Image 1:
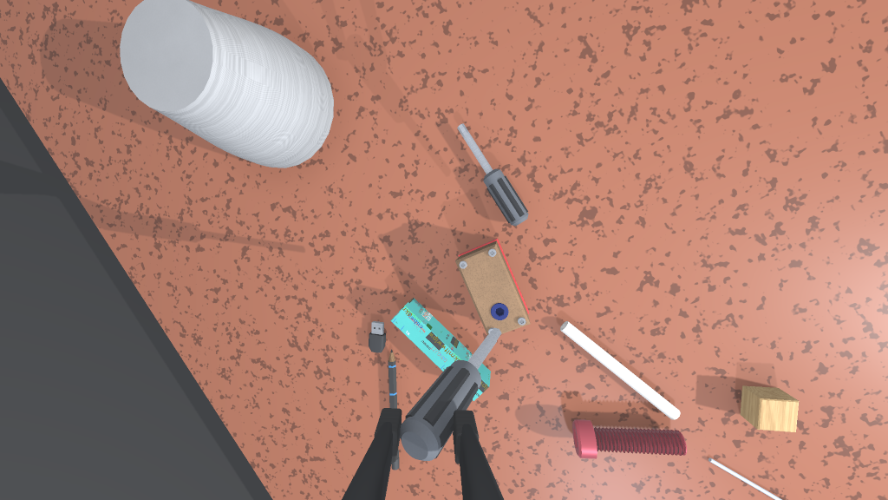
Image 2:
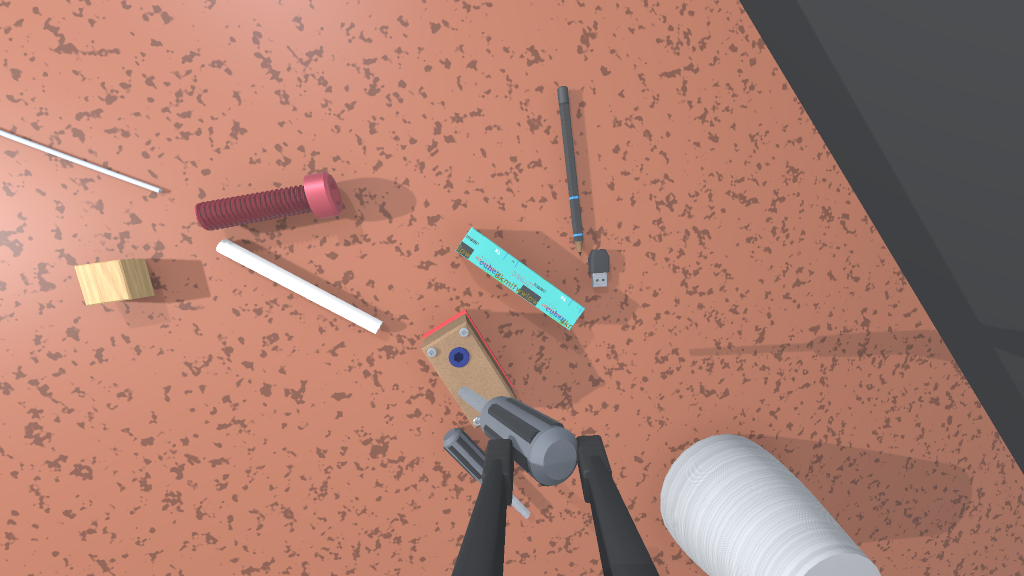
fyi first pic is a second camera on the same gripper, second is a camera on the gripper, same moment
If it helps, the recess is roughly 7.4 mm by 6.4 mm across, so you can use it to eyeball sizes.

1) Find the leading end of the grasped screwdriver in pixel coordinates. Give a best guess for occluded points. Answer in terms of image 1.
(496, 332)
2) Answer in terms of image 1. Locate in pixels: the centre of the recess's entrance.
(499, 311)
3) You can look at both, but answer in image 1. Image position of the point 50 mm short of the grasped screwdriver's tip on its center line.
(467, 372)
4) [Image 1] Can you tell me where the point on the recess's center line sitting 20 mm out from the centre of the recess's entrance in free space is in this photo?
(499, 319)
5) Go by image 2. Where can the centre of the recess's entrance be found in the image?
(459, 357)
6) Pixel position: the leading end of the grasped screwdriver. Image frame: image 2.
(463, 392)
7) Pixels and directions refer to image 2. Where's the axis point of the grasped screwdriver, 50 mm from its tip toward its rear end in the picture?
(496, 415)
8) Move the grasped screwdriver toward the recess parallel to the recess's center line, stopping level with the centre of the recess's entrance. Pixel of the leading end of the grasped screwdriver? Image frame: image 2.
(461, 361)
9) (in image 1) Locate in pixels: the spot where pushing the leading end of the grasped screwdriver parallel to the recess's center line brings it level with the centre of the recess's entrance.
(498, 308)
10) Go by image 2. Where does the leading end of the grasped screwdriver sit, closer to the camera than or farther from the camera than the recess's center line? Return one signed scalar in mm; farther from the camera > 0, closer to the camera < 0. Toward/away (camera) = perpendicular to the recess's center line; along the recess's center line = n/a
3
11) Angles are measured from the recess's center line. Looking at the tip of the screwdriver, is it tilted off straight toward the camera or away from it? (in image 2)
Away
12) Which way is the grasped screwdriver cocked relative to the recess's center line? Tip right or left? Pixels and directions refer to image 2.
left
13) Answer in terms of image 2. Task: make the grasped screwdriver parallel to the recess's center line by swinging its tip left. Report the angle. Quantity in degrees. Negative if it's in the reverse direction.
-16
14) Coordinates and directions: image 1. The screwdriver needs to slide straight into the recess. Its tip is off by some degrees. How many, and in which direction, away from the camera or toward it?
7 degrees, toward the camera.
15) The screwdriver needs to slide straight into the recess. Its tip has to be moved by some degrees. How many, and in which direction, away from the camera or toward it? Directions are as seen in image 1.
7 degrees, away from the camera.
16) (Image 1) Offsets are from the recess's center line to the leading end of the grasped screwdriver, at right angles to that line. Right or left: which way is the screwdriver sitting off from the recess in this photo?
left
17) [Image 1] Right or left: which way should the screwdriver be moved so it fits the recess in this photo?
right
